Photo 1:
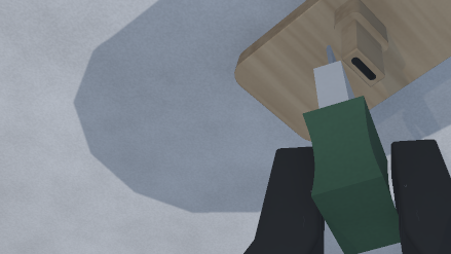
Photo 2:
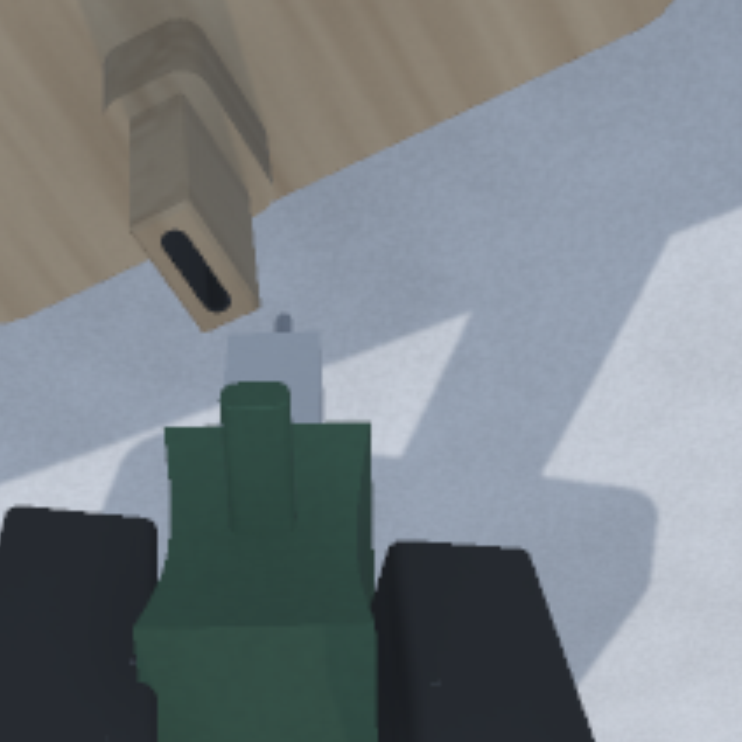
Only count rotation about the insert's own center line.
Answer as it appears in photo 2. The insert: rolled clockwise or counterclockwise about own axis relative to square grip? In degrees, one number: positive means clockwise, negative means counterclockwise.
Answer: -12
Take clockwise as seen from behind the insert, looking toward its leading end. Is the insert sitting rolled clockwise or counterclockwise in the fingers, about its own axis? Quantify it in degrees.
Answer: 12° counterclockwise
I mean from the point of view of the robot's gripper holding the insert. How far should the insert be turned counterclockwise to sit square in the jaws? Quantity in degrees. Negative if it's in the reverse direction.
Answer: -12
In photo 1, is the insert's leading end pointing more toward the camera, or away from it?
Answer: away
